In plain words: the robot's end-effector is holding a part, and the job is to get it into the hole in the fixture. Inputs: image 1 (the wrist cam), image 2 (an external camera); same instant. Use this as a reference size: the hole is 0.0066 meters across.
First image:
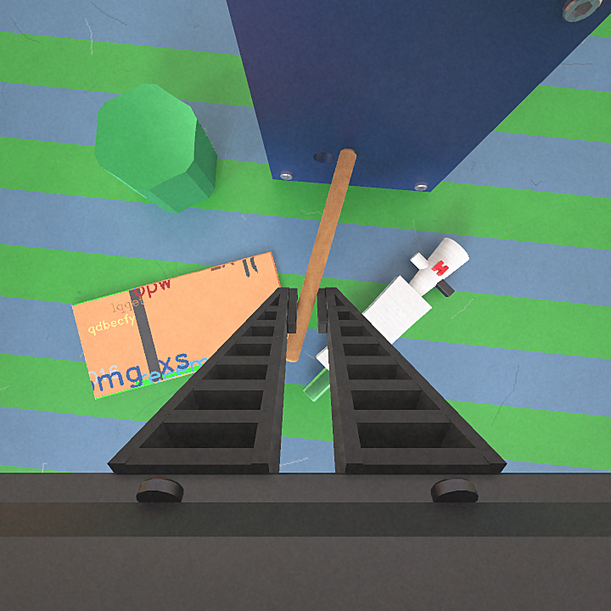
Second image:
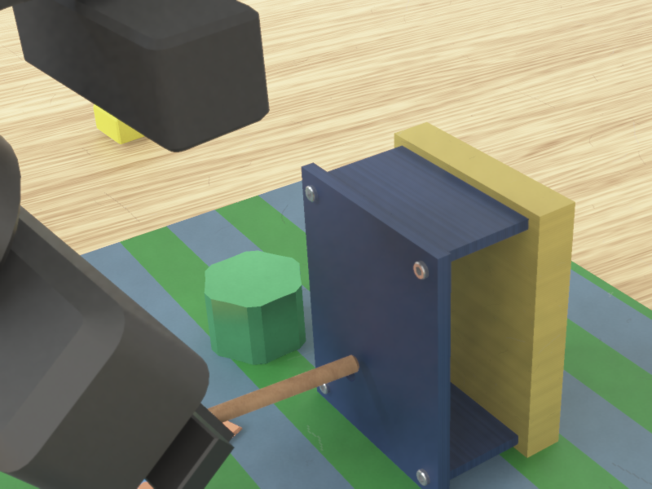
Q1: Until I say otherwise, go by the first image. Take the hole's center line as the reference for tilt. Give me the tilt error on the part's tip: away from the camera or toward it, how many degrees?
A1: Toward the camera, 5°
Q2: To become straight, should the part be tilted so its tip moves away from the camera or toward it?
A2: It should be tilted so its tip moves away from the camera.
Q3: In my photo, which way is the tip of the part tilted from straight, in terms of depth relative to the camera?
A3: Toward the camera
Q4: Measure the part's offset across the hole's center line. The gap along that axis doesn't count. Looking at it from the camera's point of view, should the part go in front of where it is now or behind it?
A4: behind
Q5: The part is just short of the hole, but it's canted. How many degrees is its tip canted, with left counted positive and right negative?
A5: -11°
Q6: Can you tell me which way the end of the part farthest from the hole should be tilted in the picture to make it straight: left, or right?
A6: Right
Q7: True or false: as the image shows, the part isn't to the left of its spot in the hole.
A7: True
